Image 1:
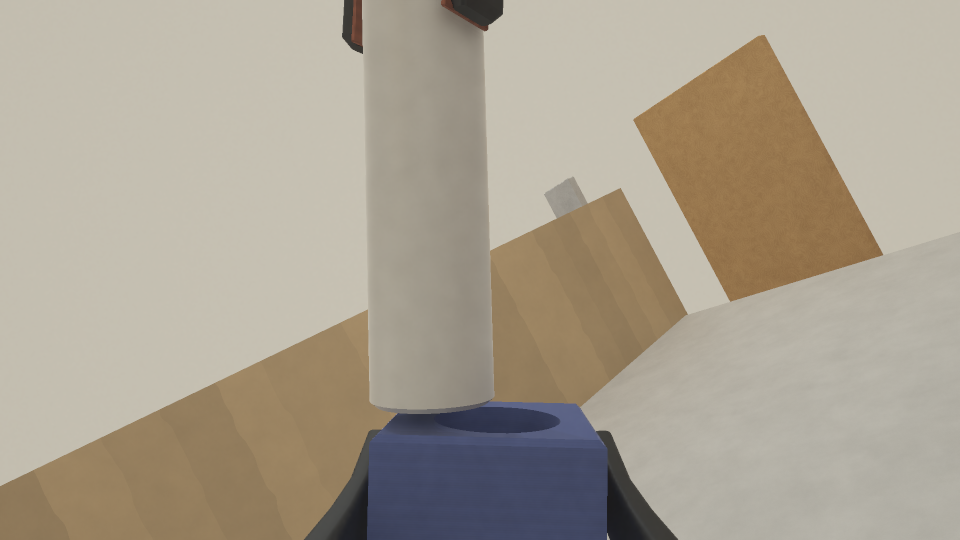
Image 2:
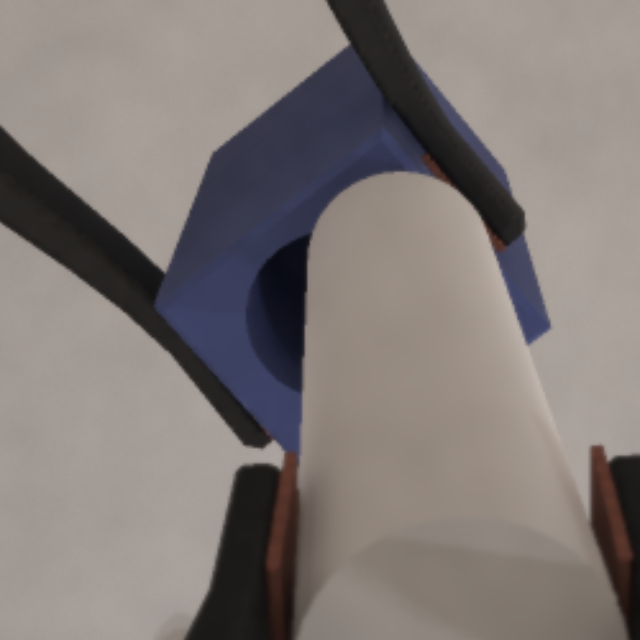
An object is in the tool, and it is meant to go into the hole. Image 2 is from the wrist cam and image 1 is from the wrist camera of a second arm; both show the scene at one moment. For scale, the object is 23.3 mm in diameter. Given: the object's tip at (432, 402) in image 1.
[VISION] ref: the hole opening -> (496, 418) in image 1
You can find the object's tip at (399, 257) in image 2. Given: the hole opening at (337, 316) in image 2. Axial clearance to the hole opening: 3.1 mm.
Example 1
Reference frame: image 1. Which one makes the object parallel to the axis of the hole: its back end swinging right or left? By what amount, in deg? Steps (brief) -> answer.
Tip at (432, 402)
50 mm back along its center line: (426, 140)
If it were straight, that would be at (437, 140)
The difference has a component of 11.5 px left
At about 5.2 px/mm, that's 11.5 / 5.2 = 2.2 mm
Its back end leans asin(2.2 / 50) = 3° that way, so its tip points right
Answer: Right, 3 degrees
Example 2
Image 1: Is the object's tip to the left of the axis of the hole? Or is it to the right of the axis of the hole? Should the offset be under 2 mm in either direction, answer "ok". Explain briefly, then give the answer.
Tip at (432, 402), hole at (496, 418)
Gap along the axis ≈ 3.1 mm
Pushed straight in, it lands at (432, 419)
Its miss has a component of 64.7 px left
Scale that way ≈ 5.28 px/mm
Offset = 64.7 / 5.28 = 12.3 mm
Answer: Left
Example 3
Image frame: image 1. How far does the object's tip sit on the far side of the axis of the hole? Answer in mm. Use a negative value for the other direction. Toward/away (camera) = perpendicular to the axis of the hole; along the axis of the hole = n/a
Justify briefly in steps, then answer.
Image 1: tip at (432, 402), hole at (496, 418)
Image 2: tip at (399, 257), hole at (337, 316)
Let g be the gap along the axis, d the offset away from image 1's camera, and s the offset to the right in image 1
s ≈ -12.2 mm
In image 1 it looks 2.6 mm out along the axis: 0.98 g + 0.2 d + 0.01 s = 2.6
In image 2 it looks 7.4 mm across the axis (right is positive): 0.73 d - 0.68 s = 7.4
Solving: g = 3.0 mm, d = -1.2 mm
Answer: -1.2
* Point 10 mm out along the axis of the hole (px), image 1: (497, 365)
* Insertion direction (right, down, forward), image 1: [-0.02, 1.00, -0.05]
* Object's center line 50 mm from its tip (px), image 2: (424, 422)
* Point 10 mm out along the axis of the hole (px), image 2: (335, 347)
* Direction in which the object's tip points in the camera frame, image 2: [-0.05, -0.21, 0.98]
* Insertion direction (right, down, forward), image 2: [-0.02, -0.24, 0.97]
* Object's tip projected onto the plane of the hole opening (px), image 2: (398, 249)
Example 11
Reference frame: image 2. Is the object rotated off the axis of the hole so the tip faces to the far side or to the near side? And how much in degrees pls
Far side, 2 degrees
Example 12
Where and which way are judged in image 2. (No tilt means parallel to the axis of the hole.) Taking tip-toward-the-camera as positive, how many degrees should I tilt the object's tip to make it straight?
2 degrees
